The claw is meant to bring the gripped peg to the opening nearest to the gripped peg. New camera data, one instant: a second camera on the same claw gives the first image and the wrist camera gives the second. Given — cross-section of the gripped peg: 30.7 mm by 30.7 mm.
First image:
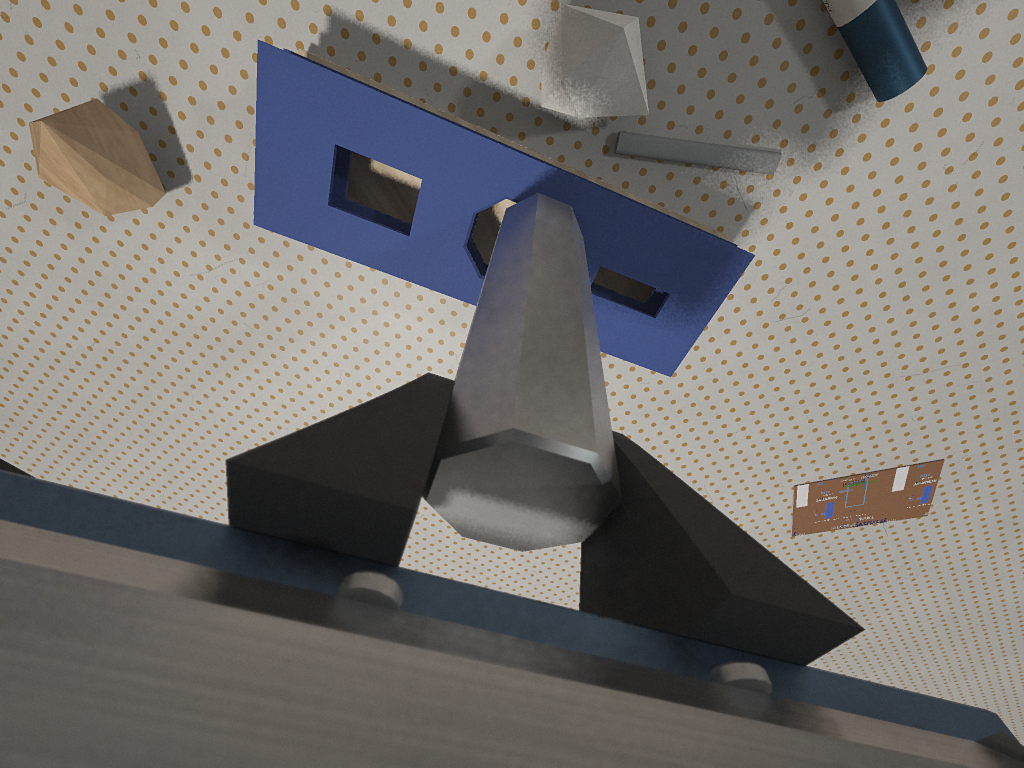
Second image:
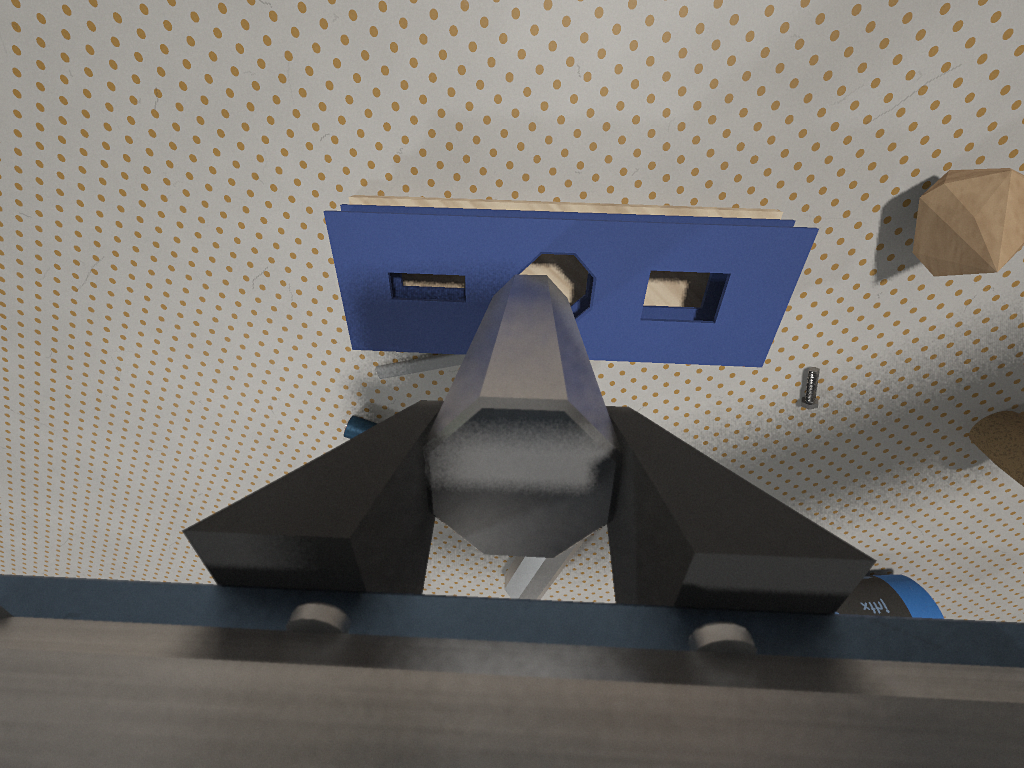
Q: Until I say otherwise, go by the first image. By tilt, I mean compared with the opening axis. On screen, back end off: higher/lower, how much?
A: Lower, 8°
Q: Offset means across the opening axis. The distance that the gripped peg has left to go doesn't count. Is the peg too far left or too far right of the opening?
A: right
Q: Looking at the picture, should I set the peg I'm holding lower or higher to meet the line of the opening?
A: lower
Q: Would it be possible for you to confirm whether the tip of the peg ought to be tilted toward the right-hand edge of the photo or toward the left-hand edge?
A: It ought to be tilted toward the left-hand edge.
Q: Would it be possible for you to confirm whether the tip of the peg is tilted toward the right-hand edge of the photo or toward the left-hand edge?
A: It is tilted toward the right-hand edge.
